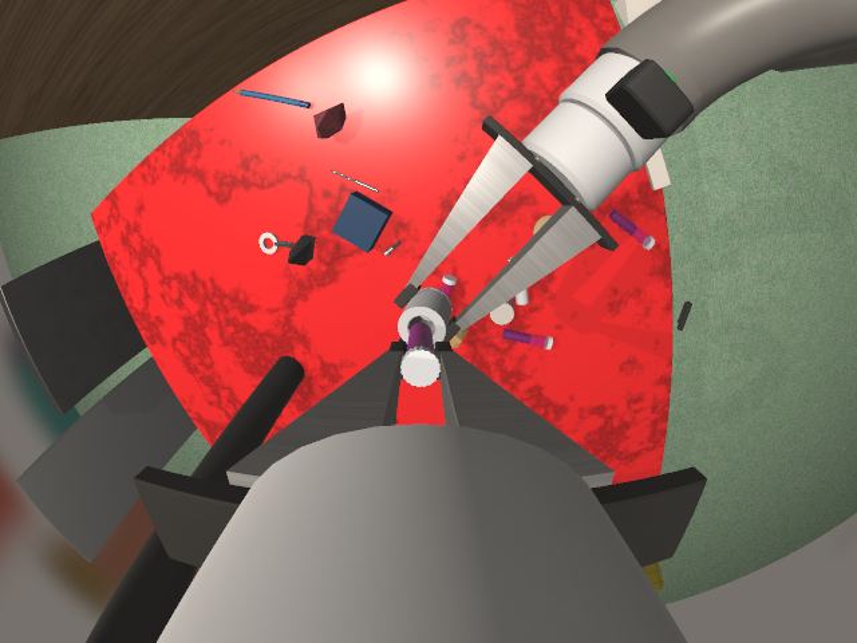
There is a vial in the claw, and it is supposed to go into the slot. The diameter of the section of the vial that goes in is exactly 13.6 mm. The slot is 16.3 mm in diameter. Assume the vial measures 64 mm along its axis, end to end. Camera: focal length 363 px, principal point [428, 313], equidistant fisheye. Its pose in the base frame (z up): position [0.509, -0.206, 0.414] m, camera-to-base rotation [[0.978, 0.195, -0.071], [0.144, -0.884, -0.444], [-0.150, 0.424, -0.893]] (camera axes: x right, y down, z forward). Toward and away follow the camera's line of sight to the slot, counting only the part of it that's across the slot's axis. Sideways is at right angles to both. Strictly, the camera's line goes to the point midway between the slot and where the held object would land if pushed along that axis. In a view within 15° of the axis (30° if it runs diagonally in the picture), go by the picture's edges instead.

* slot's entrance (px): [421, 328]
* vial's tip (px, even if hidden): [420, 333]
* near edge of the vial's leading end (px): [424, 324]
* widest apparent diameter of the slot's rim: 27 px
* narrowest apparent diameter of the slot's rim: 23 px
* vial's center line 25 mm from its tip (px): [420, 344]
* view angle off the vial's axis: 14°
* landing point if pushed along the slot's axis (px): [421, 331]

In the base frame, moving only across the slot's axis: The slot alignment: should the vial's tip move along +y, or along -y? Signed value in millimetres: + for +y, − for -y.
1.7

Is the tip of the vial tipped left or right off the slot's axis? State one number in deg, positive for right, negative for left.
-5

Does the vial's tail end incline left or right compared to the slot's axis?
right

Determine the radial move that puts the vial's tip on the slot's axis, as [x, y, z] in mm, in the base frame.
[-0.2, 1.7, 0.0]

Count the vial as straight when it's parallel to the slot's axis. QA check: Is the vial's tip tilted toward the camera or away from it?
The tip is tilted 17° away from the camera.

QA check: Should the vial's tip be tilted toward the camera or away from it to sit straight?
The tip should be tilted 17° toward the camera.

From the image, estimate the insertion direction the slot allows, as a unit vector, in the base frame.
[0.02, -0.01, -1.00]

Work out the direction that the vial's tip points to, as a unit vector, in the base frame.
[-0.13, -0.28, -0.95]

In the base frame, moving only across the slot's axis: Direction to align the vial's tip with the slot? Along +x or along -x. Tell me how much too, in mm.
-x, 0.2 mm
